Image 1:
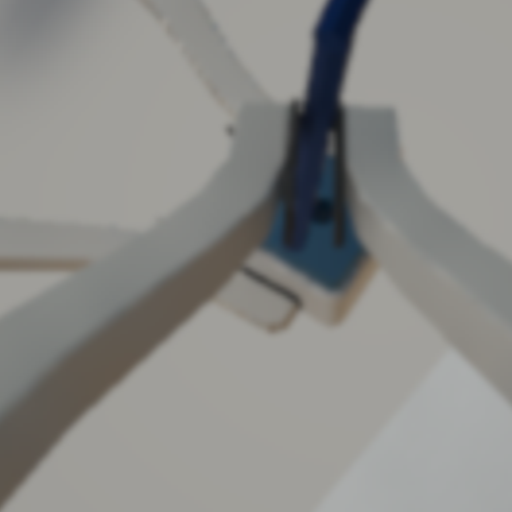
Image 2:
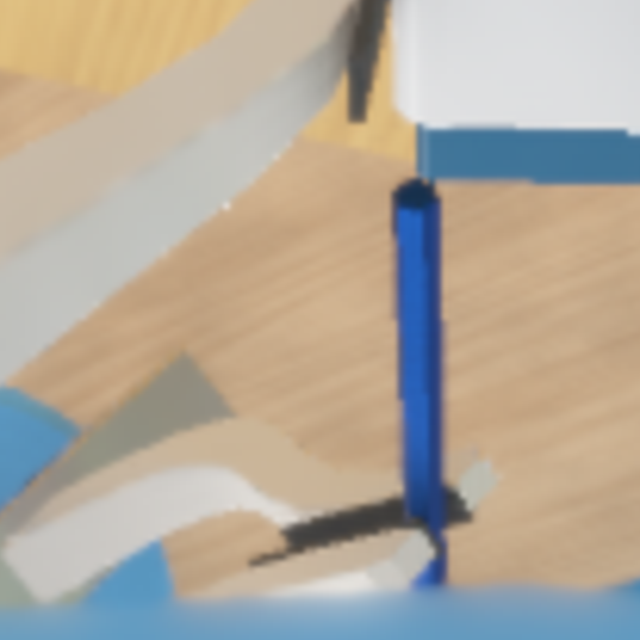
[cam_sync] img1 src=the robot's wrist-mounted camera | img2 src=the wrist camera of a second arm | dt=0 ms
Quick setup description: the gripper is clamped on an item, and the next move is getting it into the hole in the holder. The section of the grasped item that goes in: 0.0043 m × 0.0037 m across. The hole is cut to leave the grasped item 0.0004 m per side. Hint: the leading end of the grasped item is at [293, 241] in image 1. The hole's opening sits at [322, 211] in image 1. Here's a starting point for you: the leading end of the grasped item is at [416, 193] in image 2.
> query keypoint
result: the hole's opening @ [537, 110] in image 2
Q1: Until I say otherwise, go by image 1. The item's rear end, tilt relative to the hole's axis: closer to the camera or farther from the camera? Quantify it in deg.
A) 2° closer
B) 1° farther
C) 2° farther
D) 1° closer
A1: A

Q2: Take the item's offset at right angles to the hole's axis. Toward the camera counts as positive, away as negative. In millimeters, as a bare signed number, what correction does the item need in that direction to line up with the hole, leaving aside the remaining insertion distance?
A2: -9.0

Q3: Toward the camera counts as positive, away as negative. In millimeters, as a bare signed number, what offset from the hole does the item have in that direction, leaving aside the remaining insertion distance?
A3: 9.0

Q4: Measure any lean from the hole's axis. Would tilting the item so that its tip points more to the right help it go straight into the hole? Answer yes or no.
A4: yes

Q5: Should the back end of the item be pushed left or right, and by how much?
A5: Left, 4°

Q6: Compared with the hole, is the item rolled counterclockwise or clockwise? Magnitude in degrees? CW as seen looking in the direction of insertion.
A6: Unclear from this view: somewhere between 20° clockwise and 15° counterclockwise. I'd look again from closer, or from another side.

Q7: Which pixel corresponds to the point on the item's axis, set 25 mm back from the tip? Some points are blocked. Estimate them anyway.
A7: [303, 189]

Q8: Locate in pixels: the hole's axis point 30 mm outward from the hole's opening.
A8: [325, 138]

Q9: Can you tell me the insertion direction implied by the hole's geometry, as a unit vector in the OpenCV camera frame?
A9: [-0.06, 0.35, 0.94]

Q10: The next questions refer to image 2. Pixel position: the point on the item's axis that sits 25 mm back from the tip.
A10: [420, 379]

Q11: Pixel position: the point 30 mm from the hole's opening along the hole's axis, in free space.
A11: [530, 366]

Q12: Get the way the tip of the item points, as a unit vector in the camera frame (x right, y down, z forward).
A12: [0.04, -0.75, -0.66]

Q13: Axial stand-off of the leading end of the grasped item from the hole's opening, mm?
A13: 10.2 mm

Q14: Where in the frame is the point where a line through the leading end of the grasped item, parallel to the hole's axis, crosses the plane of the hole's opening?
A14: [414, 99]

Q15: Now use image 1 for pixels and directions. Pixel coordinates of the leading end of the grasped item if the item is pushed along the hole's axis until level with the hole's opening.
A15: [293, 261]
